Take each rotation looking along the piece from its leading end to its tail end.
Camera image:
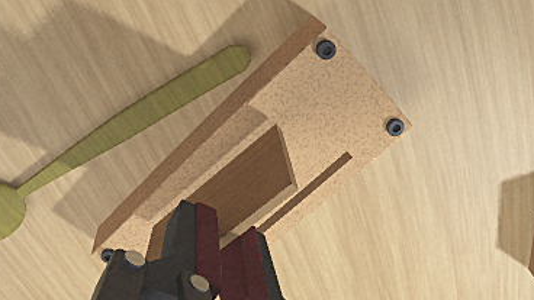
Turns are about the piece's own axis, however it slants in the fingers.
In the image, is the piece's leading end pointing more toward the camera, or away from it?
Away

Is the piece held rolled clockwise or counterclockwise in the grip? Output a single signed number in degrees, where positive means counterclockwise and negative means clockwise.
18.3
